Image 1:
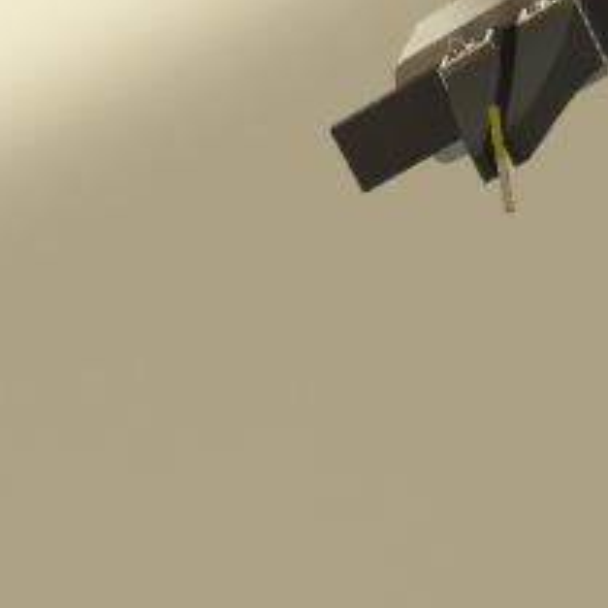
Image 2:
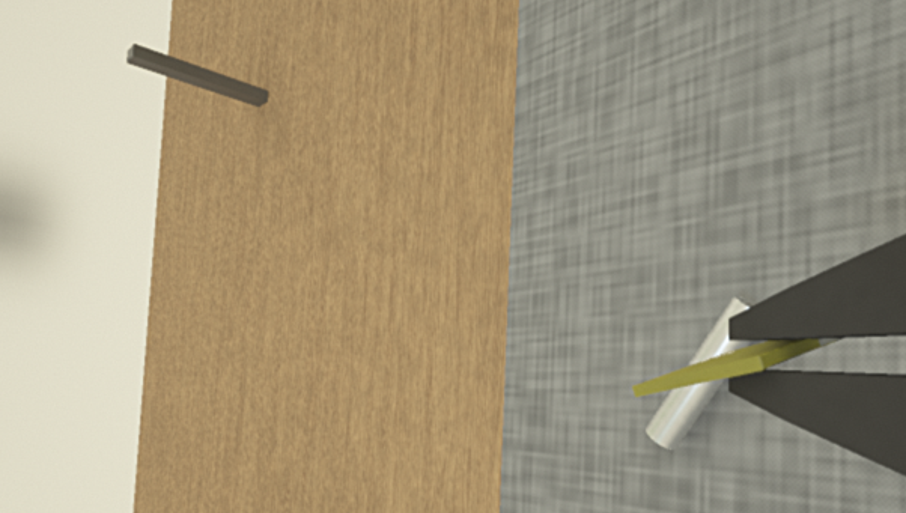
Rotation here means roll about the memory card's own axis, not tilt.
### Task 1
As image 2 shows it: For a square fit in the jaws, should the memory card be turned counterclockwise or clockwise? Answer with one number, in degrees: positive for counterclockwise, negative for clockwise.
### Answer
-15
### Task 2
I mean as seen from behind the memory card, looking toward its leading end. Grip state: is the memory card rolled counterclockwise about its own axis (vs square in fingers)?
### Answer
yes
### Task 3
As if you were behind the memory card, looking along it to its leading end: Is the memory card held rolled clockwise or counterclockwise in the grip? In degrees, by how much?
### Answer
15 degrees counterclockwise
